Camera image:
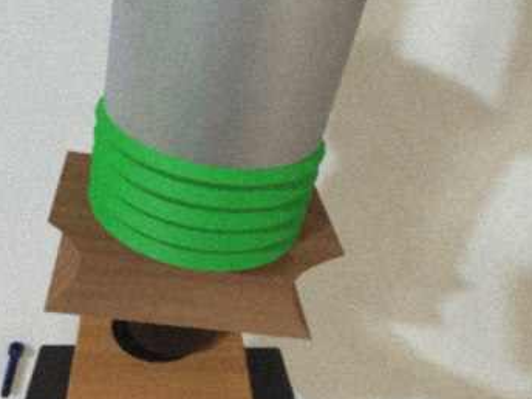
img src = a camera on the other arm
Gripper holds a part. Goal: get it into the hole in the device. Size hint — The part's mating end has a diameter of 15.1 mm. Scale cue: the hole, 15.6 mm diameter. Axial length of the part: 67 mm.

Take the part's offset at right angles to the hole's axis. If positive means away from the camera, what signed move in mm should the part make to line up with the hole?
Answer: +1 mm
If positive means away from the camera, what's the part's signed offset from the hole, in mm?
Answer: -1 mm
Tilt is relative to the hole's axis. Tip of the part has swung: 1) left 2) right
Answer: 1
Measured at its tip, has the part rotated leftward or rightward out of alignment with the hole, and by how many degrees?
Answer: Leftward, 8°
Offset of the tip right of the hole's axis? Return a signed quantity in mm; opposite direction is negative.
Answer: 2
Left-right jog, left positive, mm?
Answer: 2 mm
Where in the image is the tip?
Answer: (169, 319)
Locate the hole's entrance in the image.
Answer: (159, 324)
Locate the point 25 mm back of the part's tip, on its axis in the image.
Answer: (195, 190)
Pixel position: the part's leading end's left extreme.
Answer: (125, 314)
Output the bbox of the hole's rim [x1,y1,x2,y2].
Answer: [111, 291, 206, 362]
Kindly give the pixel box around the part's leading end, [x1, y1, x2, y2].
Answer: [125, 287, 213, 356]
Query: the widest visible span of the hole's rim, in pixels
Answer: 95
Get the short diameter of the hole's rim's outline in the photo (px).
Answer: 71
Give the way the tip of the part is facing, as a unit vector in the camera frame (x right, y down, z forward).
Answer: [-0.12, 0.85, 0.50]
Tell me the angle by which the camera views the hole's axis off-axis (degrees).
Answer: 44
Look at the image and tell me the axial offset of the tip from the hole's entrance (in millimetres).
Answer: 2
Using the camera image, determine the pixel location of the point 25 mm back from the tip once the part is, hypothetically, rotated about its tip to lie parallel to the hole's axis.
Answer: (171, 188)
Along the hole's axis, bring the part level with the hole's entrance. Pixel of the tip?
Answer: (169, 328)
